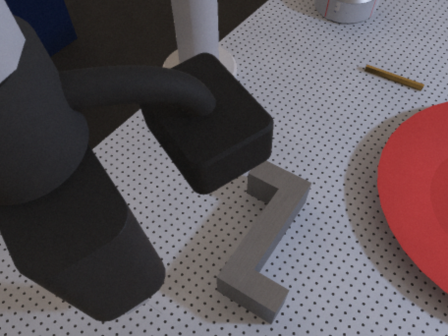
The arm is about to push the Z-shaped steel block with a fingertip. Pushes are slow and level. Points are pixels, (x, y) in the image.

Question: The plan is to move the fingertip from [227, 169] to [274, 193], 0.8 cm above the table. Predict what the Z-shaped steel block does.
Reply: It slides, and turns clockwise by about 20° (seen from above).
